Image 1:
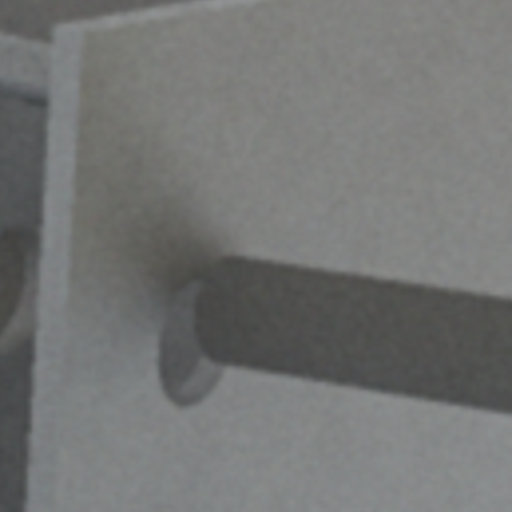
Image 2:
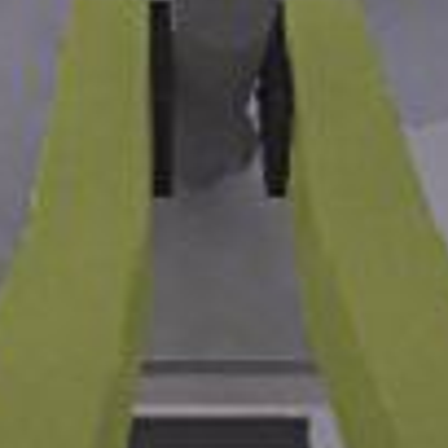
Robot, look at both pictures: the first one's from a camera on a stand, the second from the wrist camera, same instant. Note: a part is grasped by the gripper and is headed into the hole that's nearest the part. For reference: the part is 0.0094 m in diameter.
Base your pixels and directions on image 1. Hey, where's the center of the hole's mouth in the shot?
(197,342)
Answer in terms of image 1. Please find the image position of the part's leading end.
(226,309)
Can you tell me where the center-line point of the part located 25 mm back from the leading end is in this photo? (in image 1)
(474,350)
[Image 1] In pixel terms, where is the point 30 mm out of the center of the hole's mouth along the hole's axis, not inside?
(495,425)
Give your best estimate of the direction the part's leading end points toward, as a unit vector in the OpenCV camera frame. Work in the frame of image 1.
[-0.84, -0.23, 0.50]
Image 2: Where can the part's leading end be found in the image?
(199,154)
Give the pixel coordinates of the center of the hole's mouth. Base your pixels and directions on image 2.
(220,138)
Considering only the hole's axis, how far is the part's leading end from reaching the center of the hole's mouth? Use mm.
0.6 mm
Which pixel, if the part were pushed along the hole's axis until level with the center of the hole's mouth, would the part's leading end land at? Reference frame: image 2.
(199,155)
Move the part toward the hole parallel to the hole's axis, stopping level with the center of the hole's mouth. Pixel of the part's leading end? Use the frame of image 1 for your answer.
(220,308)
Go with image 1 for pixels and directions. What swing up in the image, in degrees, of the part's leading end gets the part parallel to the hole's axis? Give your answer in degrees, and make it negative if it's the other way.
5
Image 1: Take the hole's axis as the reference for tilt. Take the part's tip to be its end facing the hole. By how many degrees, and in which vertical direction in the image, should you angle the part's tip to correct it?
5° up
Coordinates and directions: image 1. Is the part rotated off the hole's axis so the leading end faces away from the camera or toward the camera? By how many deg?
away, 2°
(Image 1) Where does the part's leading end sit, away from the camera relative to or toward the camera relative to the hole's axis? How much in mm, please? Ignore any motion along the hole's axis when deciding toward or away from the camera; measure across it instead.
away, 2.3 mm
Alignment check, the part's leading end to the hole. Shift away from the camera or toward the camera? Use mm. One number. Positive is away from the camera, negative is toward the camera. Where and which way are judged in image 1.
-2.3
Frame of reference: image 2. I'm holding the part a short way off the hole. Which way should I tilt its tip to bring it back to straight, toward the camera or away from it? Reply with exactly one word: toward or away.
toward
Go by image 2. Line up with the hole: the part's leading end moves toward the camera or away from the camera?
away
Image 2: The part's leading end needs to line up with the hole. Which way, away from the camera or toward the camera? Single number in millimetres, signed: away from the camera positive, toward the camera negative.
2.9
